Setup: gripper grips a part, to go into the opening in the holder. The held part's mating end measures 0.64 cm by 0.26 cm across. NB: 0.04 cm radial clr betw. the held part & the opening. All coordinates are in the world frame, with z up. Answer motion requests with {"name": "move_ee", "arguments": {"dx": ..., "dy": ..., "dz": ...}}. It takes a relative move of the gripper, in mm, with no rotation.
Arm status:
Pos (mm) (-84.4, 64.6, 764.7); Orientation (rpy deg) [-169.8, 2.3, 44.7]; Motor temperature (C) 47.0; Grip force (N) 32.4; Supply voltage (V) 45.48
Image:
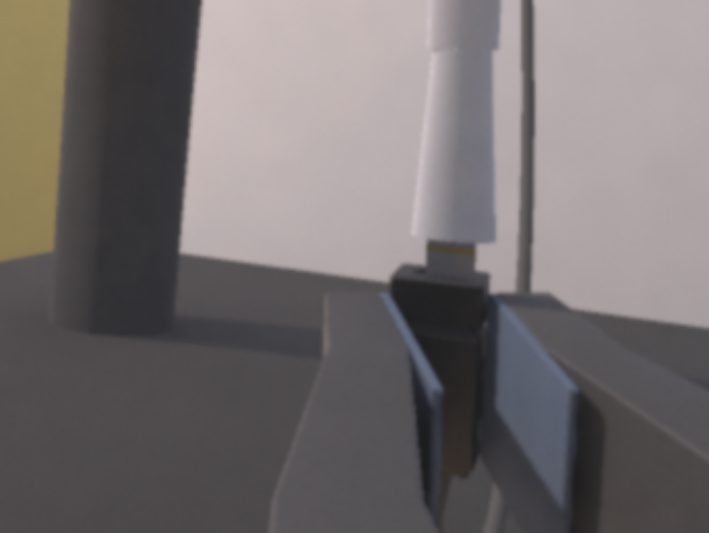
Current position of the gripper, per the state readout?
(-84.4, 64.6, 764.7)
